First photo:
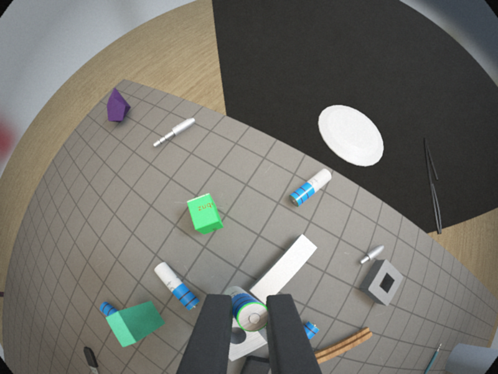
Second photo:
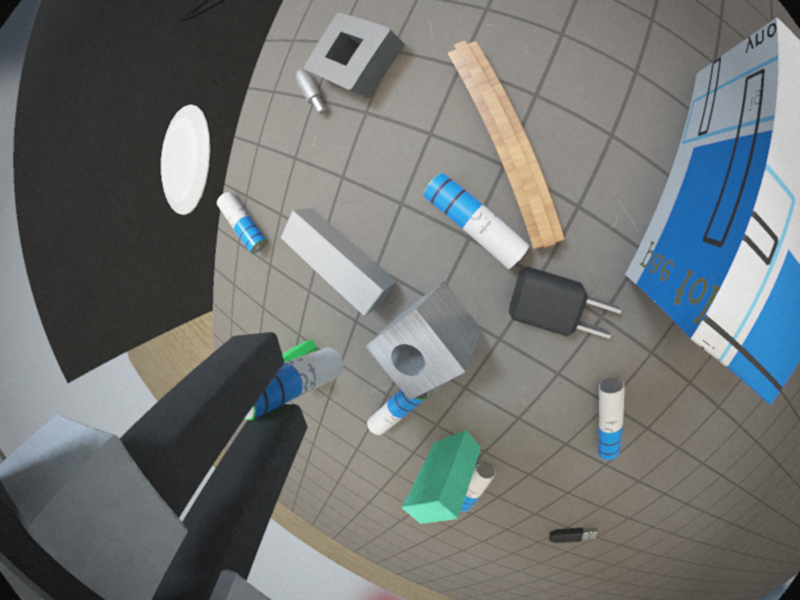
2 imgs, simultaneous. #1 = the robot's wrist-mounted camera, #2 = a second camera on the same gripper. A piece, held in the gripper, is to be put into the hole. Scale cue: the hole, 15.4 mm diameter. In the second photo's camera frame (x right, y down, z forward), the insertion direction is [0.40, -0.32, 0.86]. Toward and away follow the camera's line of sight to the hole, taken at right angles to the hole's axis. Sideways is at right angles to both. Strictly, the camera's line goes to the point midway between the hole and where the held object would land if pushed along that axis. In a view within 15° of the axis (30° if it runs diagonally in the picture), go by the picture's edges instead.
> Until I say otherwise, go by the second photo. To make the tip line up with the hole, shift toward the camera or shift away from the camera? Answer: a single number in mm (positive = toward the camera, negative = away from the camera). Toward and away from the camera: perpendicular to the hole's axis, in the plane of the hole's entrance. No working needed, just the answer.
25.2
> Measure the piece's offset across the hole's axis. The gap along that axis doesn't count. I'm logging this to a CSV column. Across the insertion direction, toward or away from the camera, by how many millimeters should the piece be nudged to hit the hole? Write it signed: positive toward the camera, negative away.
25.2
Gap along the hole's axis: 8.3 mm
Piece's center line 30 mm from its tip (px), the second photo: (283, 383)
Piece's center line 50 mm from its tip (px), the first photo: (253, 317)
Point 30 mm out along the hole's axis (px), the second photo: (374, 402)
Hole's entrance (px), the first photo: (236, 335)
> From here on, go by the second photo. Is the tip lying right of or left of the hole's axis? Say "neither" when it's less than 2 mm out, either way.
Left
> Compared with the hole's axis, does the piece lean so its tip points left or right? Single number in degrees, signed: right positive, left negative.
10
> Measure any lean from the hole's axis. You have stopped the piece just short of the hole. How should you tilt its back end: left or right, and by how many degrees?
Right, 10°
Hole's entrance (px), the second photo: (407, 360)
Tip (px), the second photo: (330, 362)
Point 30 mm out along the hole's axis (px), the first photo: (232, 353)
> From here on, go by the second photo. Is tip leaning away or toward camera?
away
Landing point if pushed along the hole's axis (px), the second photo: (341, 354)
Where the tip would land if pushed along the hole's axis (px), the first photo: (235, 293)
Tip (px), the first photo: (234, 296)
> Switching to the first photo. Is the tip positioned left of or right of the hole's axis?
Left
